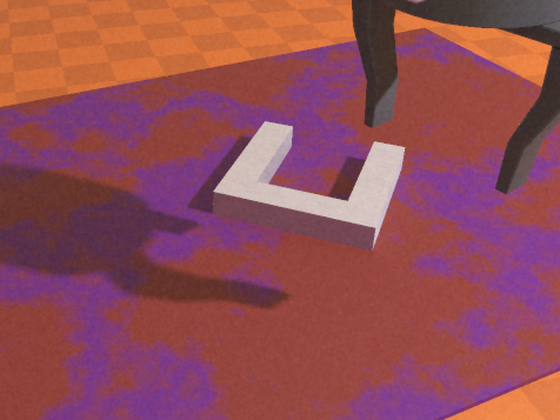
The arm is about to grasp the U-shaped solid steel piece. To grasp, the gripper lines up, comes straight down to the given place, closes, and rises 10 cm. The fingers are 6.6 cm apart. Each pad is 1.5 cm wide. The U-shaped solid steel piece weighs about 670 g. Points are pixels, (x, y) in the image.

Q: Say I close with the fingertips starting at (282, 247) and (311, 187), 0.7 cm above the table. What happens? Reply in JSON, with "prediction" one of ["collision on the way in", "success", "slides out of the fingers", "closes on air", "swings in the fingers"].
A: {"prediction": "success"}
